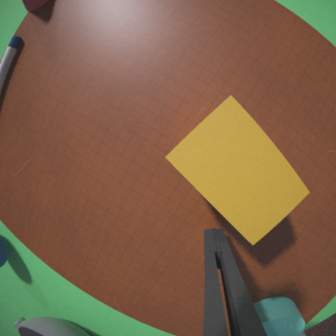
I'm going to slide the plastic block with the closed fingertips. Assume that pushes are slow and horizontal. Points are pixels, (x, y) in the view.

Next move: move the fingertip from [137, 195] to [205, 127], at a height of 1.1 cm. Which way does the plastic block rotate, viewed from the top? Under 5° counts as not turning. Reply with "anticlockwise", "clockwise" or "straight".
clockwise
